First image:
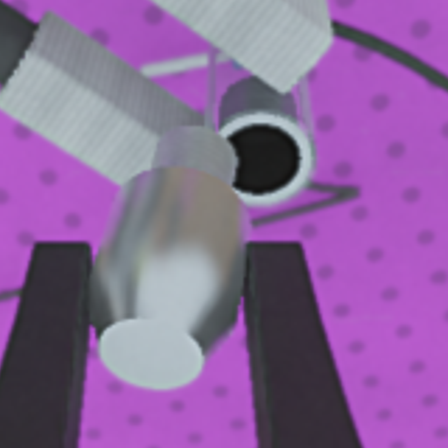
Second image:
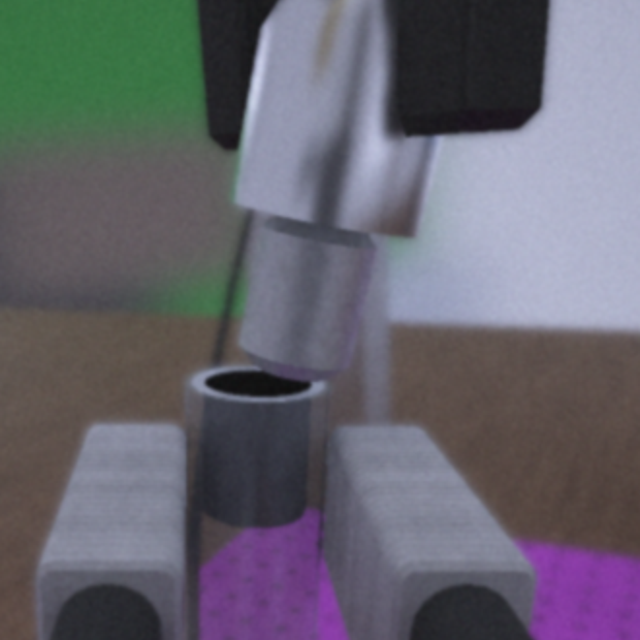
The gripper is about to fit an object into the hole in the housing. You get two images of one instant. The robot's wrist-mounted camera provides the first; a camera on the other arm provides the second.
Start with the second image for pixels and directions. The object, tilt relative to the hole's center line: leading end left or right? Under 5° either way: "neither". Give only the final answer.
left
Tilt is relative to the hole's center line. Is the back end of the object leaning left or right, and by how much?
Right, 9°
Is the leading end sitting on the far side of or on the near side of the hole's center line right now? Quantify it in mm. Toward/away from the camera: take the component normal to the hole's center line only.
8.3 mm to the near side
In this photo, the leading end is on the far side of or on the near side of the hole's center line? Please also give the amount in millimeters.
8.3 mm to the near side
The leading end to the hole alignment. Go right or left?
left
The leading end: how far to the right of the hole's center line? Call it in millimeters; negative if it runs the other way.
+3.2
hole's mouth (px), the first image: (259, 160)
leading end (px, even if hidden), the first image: (196, 151)
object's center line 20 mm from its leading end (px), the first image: (172, 256)
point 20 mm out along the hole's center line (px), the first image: (263, 246)
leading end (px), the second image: (290, 369)
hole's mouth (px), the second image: (257, 383)
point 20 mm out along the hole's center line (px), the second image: (264, 185)
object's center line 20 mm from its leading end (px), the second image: (338, 148)
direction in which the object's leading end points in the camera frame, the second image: [-0.18, 0.94, 0.29]
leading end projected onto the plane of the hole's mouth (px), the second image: (289, 407)
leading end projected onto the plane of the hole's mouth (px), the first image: (197, 137)
